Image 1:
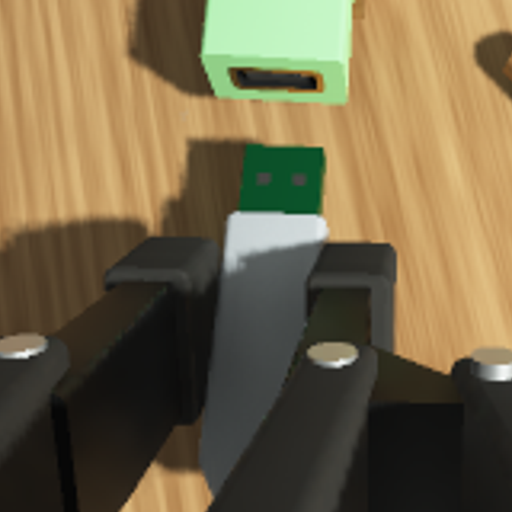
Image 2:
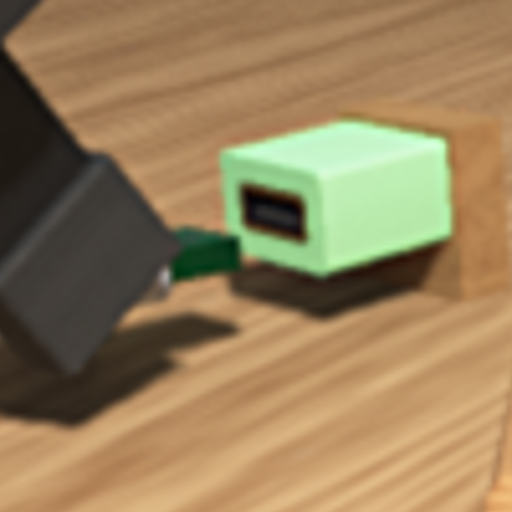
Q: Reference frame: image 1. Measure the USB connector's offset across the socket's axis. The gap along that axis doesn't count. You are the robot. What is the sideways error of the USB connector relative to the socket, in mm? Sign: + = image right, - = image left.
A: +2.3 mm

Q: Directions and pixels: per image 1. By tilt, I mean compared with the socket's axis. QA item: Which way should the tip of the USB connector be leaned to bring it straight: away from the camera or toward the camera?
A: The tip should be leaned 3° toward the camera.

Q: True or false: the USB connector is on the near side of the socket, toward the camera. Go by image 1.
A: False

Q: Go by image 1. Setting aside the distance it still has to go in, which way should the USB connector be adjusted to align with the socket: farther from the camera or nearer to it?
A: Nearer
